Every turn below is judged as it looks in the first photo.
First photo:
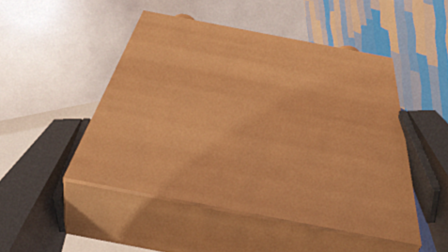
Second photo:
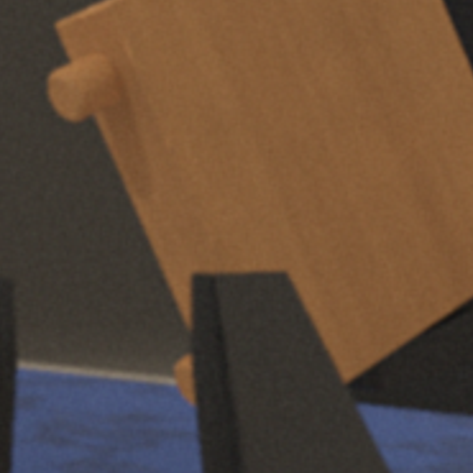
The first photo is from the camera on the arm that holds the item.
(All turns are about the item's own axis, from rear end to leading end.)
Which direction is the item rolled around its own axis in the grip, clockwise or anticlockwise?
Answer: clockwise
